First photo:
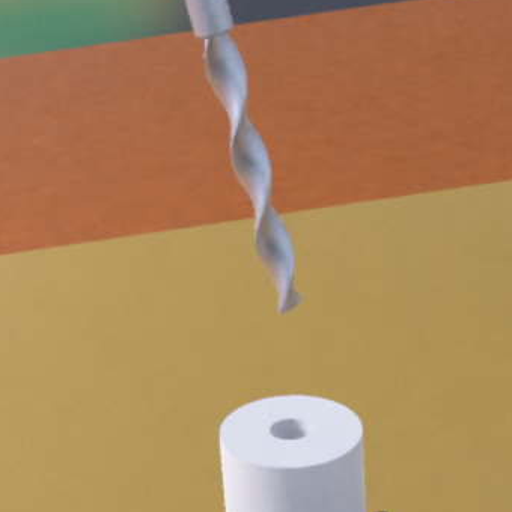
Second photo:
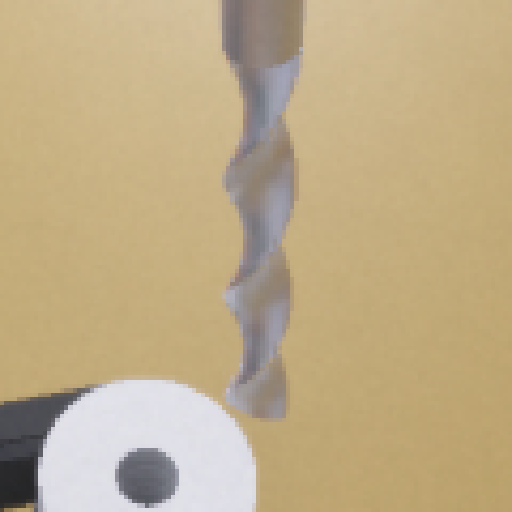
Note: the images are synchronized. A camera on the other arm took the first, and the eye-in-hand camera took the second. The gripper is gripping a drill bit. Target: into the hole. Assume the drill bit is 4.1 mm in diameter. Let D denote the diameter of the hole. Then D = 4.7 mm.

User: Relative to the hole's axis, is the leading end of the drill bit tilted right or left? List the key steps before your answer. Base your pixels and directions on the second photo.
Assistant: Leading end at [256, 406]
30 mm back along its center line: [261, 75]
If it were straight, that would be at [315, 153]
The difference has a component of 64.9 px left
At about 19.9 px/mm, that's 64.9 / 19.9 = 3.3 mm
Its back end leans asin(3.3 / 30) = 6° that way, so its leading end points right
=> right

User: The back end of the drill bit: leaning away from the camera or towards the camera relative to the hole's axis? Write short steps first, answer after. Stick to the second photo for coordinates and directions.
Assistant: If it were straight, the drill bit would be seen about 26° from end-on
It's seen about 35° from end-on
Its back end leans 35 - 26 = 9° away from the camera, so its leading end points towards the camera
=> away

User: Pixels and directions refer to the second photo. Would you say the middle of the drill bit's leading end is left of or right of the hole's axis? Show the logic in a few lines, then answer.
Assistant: Leading end at [256, 406], hole at [147, 476]
Gap along the axis ≈ 12.1 mm
Pushed straight in, it lands at [240, 475]
Its miss has a component of 91.4 px right
Scale that way ≈ 13.86 px/mm
Offset = 91.4 / 13.86 = 6.6 mm
=> right

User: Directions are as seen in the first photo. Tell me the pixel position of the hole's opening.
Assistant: [290, 429]

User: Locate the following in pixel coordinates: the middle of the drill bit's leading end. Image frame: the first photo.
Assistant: [289, 305]

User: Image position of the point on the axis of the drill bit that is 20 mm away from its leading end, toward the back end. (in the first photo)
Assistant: [245, 142]

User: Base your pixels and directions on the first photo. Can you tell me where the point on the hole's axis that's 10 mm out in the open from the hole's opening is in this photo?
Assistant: [285, 346]

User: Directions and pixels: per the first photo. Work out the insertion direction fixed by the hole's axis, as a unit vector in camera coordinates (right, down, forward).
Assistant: [0.08, 0.96, 0.27]

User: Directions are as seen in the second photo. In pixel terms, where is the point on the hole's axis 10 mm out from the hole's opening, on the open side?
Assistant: [153, 420]

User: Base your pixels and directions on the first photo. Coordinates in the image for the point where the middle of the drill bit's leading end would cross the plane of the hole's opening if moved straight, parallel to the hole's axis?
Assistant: [295, 400]
